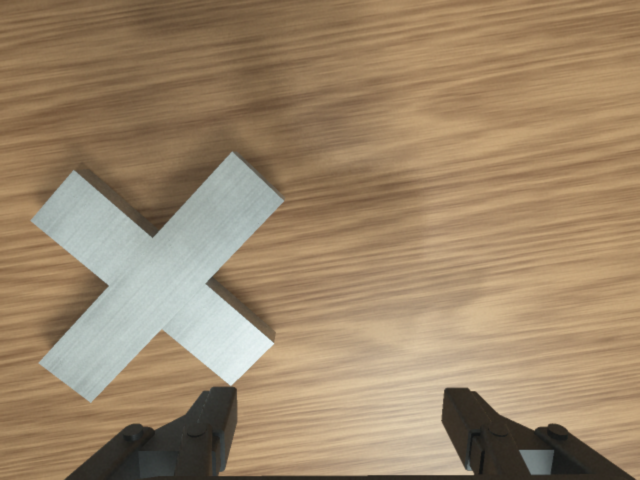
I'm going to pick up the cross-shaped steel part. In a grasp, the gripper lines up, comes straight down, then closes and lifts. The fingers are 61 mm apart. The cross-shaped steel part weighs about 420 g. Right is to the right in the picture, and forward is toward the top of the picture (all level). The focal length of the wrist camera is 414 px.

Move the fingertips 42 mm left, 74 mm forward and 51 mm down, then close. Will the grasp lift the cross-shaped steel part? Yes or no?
No

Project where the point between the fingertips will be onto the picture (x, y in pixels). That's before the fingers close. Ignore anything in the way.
(219, 150)
